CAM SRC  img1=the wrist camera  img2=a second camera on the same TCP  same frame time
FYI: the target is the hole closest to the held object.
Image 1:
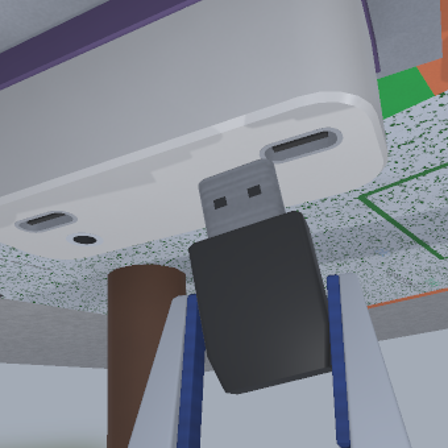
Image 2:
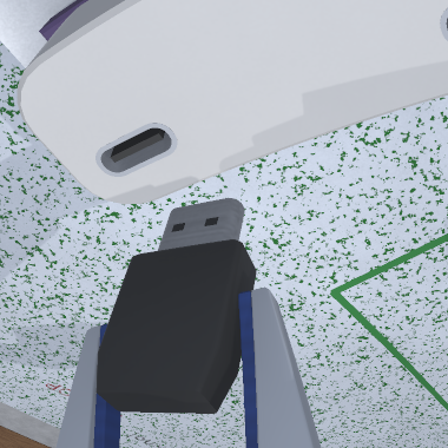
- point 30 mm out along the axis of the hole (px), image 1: (316, 293)
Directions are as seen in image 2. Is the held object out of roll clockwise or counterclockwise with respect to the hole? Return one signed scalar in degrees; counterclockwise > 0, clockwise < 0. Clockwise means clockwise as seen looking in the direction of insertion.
-6
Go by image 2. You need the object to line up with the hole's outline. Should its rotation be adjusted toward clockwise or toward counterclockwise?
It should be adjusted toward counterclockwise.
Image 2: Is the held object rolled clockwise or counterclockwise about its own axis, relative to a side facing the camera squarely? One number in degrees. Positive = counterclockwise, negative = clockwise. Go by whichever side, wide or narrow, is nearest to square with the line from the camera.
35
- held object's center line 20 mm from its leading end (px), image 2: (181, 303)
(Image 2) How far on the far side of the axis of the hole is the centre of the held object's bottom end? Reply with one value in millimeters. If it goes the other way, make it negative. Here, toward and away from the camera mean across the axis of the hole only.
3.2
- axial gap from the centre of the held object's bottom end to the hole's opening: 9.7 mm
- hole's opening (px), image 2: (135, 150)
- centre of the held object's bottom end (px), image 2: (206, 211)
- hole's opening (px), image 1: (300, 146)
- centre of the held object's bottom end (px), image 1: (235, 175)
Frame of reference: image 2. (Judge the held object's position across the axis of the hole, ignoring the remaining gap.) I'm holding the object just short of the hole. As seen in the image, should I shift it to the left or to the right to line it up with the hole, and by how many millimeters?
To the left, 14.7 mm
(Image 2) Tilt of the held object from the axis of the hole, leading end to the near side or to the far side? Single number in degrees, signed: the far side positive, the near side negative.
-5
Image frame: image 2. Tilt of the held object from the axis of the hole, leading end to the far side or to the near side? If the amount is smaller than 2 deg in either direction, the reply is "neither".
near side
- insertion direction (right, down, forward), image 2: [0.11, -0.82, 0.56]
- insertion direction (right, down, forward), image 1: [-0.08, -0.97, 0.23]
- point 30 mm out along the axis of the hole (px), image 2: (100, 270)
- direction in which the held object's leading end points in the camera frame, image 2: [0.22, -0.84, 0.49]
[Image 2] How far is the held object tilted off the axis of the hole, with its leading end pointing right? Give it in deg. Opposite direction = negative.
6
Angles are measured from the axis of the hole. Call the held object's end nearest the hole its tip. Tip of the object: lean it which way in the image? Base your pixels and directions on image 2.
Left
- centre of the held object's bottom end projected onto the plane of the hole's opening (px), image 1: (232, 126)
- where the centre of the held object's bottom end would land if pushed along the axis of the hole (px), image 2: (210, 178)
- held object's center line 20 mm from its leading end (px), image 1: (258, 281)
